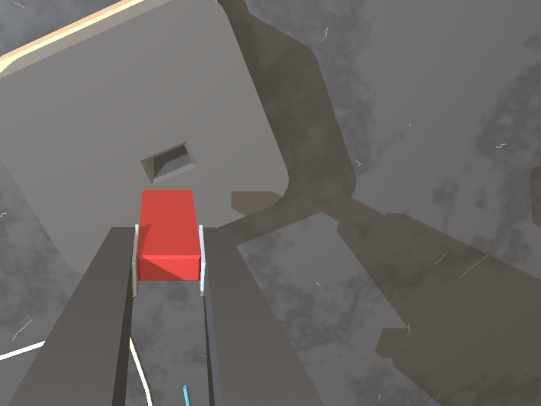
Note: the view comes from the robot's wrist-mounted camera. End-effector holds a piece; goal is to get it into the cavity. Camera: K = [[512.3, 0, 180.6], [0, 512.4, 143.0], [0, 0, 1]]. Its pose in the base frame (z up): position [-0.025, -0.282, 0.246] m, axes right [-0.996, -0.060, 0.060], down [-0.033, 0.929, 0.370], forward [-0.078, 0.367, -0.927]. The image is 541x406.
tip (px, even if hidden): (167, 199)
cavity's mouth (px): (169, 163)
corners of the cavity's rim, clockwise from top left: (145, 162), (184, 146), (192, 164), (154, 180)
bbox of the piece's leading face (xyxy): [144, 191, 189, 208]
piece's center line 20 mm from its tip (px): (168, 230)
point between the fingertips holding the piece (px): (169, 240)
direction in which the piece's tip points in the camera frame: [-0.04, -0.32, 0.95]
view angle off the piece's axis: 25 degrees
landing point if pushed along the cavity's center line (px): (163, 149)
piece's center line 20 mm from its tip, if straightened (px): (169, 234)
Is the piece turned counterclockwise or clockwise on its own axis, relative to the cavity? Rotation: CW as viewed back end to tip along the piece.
clockwise
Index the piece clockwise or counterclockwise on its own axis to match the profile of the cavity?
counterclockwise
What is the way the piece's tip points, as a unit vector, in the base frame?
[-0.02, 0.05, -1.00]
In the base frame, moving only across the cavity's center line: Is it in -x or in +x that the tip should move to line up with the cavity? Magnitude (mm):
2.5 mm -x
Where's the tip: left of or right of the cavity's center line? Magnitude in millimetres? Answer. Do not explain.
1.8 mm left
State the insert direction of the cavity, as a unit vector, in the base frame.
[0.00, 0.00, -1.00]
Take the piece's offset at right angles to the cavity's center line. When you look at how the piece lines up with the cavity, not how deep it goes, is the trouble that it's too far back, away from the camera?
No
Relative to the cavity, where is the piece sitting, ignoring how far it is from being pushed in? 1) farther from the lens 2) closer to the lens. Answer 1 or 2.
2
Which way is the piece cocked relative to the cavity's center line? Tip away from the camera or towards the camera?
away
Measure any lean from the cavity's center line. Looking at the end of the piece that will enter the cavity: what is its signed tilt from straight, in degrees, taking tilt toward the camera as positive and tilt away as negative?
-3°
